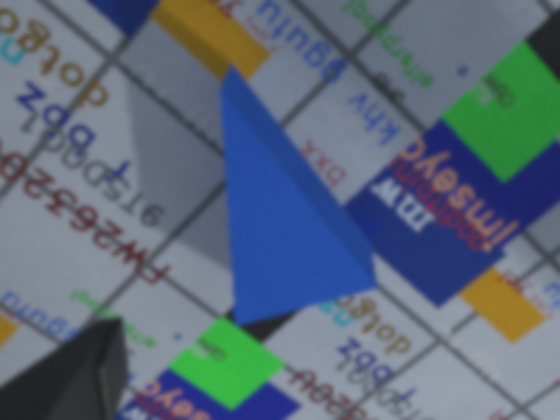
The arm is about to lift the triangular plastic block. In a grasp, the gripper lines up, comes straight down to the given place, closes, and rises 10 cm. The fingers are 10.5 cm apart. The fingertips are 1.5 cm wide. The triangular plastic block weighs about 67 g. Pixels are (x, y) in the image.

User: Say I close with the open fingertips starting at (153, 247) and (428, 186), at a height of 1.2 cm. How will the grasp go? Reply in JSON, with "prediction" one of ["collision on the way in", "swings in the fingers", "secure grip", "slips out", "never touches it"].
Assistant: {"prediction": "secure grip"}
